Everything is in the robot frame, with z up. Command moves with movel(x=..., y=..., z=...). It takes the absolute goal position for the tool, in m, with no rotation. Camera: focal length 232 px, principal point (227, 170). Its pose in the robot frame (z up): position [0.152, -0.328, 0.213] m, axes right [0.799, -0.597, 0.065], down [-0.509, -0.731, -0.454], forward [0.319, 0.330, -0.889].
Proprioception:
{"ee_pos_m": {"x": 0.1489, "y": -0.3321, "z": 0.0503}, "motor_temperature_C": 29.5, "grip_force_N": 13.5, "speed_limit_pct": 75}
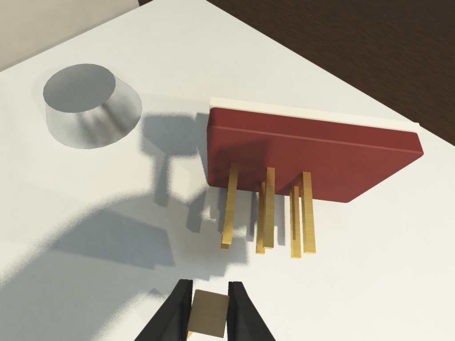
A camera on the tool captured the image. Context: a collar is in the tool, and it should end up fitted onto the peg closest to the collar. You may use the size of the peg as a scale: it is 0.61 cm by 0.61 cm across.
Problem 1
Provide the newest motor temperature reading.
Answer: 29.5 C

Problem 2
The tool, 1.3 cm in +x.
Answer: movel(x=0.1619, y=-0.3321, z=0.0503)
